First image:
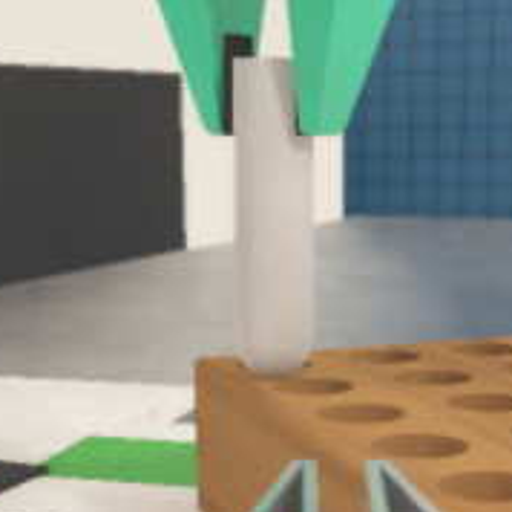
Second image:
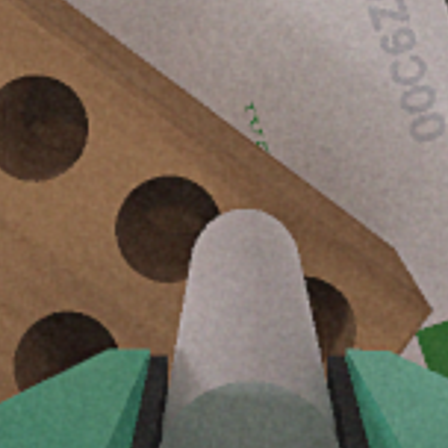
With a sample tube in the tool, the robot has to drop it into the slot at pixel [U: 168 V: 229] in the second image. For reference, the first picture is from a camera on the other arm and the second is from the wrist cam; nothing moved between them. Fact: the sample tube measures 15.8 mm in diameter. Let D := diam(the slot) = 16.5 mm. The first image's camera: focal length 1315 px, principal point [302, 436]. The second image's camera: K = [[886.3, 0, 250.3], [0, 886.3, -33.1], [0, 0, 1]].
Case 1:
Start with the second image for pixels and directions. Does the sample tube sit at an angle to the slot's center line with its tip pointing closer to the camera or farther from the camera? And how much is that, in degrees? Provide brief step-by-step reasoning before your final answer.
If it were straight, the sample tube would be seen about 16° from end-on
It's seen about 17° from end-on
Its back end leans 17 - 16 = 1° farther from the camera, so its tip points closer to the camera
=> 1° closer
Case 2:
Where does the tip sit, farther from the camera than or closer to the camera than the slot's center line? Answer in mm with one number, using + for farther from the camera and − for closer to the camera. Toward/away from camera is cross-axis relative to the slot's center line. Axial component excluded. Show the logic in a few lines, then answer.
The second image: tip at [245, 249], slot at [168, 229]
The first image: tip at [274, 377], slot at [313, 386]
Let g be the gap along the axis, d the offset away from the second image's camera, and s the offset to the right in the second image
s ≈ 12.0 mm
In the second image it looks -0.3 mm out along the axis: 0.26 g + 0.95 d - 0.15 s = -0.3
In the first image it looks 2.0 mm out along the axis: 0.98 g + 0.15 d + 0.13 s = 2.0
Solving: g = 0.2 mm, d = 1.5 mm
=> +1.5
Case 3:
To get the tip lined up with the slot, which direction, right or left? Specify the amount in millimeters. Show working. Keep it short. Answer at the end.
Tip at [245, 249], slot at [168, 229]
Gap along the axis ≈ 0.2 mm
Pushed straight in, it lands at [245, 248]
Its miss has a component of 78.0 px right
Scale that way ≈ 6.47 px/mm
Offset = 78.0 / 6.47 = 12.1 mm
=> 12.1 mm left
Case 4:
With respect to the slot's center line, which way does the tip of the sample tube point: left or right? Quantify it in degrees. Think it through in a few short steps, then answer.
Tip at [245, 249]
50 mm back along its center line: [248, 402]
If it were straight, that would be at [249, 396]
The difference has a component of 0.9 px left
At about 10.2 px/mm, that's 0.9 / 10.2 = 0.1 mm
Its back end leans asin(0.1 / 50) = 0° that way
=> 0°
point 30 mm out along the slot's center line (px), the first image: [312, 234]
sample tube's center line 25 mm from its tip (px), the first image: [274, 255]
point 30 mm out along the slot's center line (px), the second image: [149, 295]
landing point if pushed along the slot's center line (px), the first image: [274, 377]
